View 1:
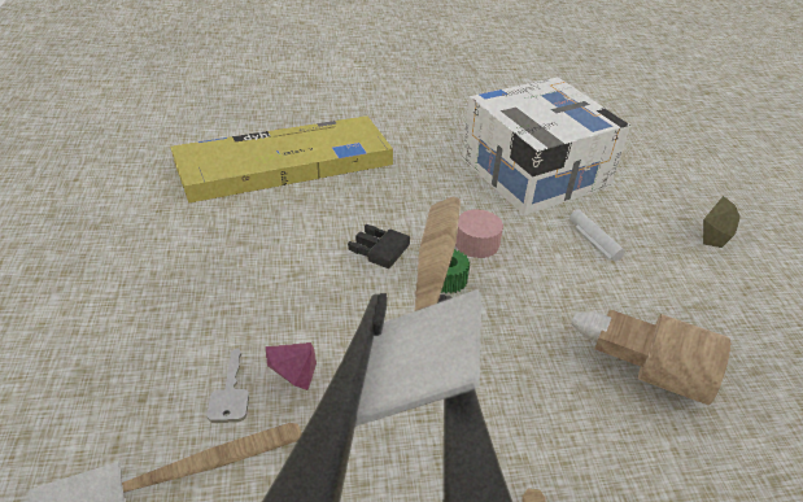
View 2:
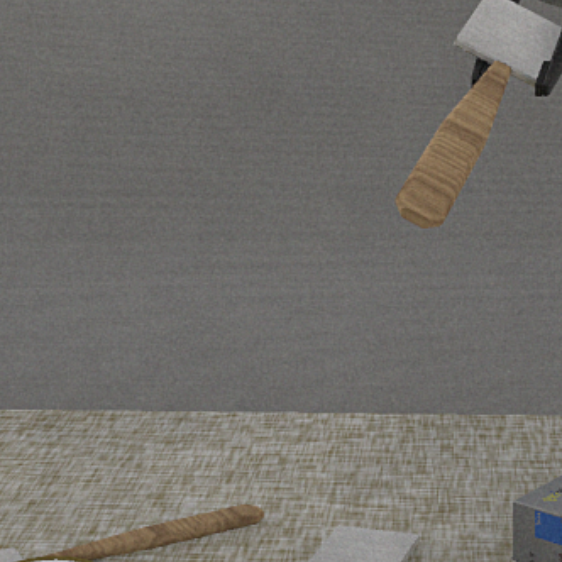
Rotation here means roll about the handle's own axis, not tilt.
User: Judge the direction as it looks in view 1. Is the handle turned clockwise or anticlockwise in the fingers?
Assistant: Anticlockwise
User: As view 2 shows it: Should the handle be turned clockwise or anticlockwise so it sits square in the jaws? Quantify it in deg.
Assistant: 24° anticlockwise
